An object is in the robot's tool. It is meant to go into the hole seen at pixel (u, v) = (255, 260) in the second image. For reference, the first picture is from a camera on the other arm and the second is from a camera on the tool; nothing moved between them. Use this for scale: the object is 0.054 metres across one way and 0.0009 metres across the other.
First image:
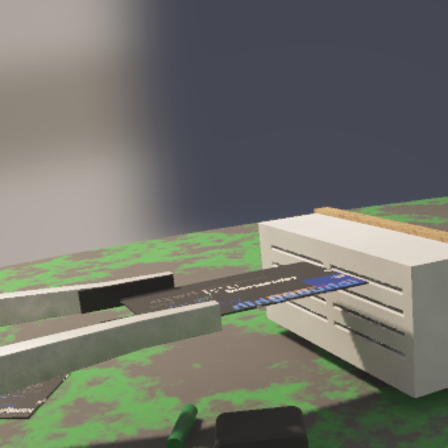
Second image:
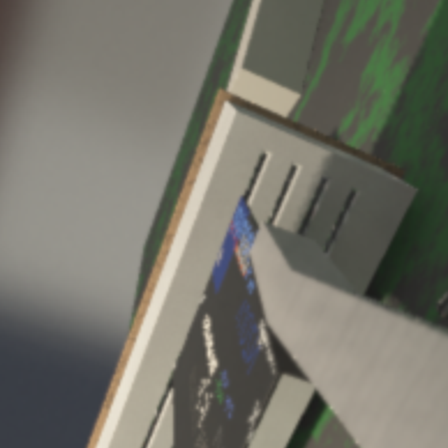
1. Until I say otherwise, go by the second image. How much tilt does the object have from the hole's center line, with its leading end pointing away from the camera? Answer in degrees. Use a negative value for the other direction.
0
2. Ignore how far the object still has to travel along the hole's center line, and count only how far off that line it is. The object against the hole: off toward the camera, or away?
away
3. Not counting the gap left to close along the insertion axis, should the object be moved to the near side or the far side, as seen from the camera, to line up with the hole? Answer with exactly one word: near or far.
near
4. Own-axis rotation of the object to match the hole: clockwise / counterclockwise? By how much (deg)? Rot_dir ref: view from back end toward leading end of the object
clockwise, 1°
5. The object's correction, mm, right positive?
15.3 mm
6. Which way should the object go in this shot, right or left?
It should go right.
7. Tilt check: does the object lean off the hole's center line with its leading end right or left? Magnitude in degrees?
0°
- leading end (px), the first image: (334, 271)
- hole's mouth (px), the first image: (364, 298)
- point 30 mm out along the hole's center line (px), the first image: (300, 313)
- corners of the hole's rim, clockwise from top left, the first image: (333, 285), (400, 311), (400, 314), (333, 287)
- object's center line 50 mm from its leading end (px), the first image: (223, 294)
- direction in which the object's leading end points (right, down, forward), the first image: [0.88, -0.22, 0.42]
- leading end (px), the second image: (206, 290)
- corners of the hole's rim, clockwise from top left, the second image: (292, 169), (296, 171), (223, 341), (219, 340)
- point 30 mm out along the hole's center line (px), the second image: (270, 296)
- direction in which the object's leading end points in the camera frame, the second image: [-0.09, -0.46, 0.88]
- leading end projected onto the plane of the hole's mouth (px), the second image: (204, 281)
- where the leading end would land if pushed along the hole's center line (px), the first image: (349, 268)
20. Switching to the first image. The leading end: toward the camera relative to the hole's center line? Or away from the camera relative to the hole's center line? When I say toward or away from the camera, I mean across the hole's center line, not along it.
away
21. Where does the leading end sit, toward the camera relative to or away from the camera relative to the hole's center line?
away
